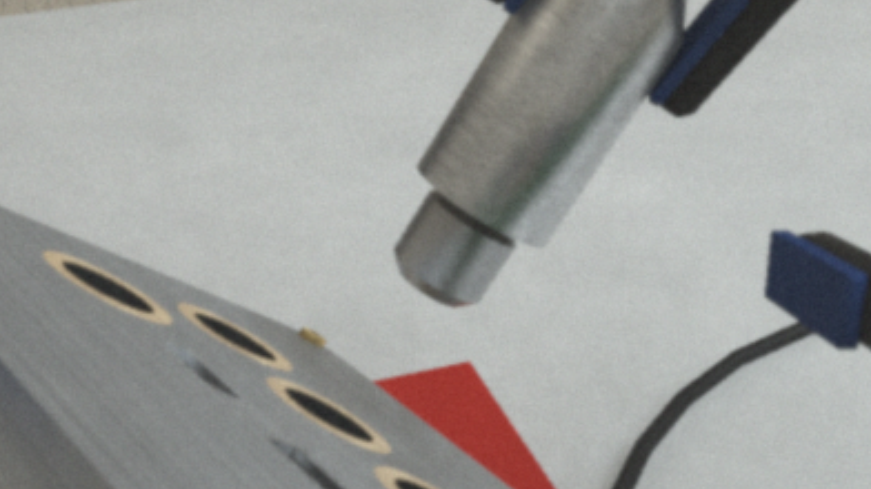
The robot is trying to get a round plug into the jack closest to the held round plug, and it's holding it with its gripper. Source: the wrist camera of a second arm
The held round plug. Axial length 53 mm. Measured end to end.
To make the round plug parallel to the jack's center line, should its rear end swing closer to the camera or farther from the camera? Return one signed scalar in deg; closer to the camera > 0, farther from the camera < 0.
-11
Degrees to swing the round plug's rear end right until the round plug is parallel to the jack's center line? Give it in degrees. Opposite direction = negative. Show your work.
Tip at (428, 287)
30 mm back along its center line: (545, 106)
If it were straight, that would be at (537, 102)
The difference has a component of 8.1 px right
At about 7.24 px/mm, that's 8.1 / 7.24 = 1.1 mm
Its rear end leans asin(1.1 / 30) = 2° that way, so its tip points left
=> -2
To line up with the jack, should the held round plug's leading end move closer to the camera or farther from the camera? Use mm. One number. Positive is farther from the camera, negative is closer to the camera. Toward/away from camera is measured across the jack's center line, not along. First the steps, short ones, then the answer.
Tip at (428, 287), jack at (329, 414)
Gap along the axis ≈ 23.0 mm
Pushed straight in, it lands at (348, 422)
Its miss has a component of 3.4 px farther from the camera
Scale that way ≈ 1.22 px/mm
Offset = 3.4 / 1.22 = 2.8 mm
=> -2.8
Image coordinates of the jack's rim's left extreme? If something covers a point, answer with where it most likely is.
(284, 388)
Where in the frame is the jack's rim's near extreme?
(323, 422)
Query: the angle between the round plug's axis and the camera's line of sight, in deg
76
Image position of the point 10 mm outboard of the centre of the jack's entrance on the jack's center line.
(363, 355)
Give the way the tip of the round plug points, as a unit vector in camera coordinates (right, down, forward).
[-0.50, 0.80, 0.33]
